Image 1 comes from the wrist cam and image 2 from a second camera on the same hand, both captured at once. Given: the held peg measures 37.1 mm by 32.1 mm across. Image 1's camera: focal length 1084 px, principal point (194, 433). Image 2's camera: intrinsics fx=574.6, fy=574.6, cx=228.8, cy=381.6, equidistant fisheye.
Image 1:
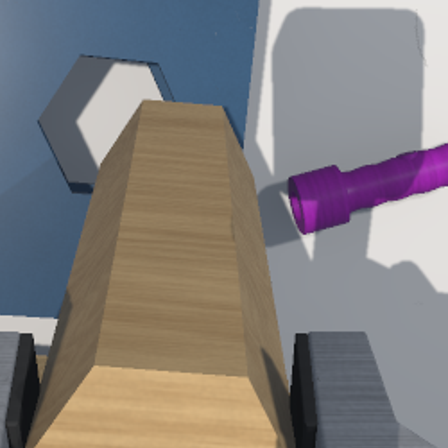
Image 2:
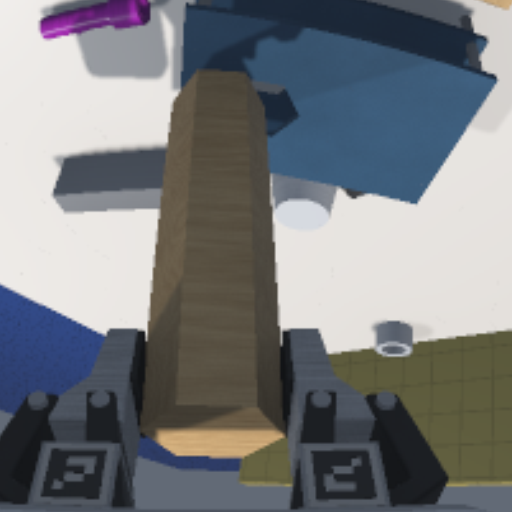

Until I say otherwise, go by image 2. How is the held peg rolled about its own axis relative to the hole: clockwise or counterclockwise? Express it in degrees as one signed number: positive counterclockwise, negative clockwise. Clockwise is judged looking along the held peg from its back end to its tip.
1
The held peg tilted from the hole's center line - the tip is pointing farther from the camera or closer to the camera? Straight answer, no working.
farther
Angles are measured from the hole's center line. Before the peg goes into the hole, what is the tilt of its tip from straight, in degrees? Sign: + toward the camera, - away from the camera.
-12°
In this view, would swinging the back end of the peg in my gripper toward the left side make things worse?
No
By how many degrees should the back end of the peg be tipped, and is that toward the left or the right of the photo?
6°, toward the left.
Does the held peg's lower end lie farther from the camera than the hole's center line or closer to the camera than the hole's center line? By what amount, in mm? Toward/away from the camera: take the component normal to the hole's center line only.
closer, 7.5 mm
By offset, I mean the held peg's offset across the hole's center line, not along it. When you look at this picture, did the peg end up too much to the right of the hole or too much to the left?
left
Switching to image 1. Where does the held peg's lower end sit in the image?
(177, 170)
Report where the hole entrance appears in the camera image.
(114, 128)
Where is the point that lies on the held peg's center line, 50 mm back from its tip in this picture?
(173, 240)
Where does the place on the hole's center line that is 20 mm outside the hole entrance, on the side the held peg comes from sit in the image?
(120, 133)
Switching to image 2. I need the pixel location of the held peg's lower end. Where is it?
(218, 103)
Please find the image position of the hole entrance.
(255, 108)
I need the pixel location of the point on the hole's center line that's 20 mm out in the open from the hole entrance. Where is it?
(250, 142)
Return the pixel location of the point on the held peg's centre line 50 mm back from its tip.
(217, 183)
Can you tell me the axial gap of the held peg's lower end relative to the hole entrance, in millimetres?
8.6 mm
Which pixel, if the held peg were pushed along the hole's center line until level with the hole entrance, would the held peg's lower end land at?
(221, 89)
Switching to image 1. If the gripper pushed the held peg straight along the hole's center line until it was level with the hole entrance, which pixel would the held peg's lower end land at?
(173, 167)
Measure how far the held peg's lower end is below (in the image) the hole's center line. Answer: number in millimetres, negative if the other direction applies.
9.3
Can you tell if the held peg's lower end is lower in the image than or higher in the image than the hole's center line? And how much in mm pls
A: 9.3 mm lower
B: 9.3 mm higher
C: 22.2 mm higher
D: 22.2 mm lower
A
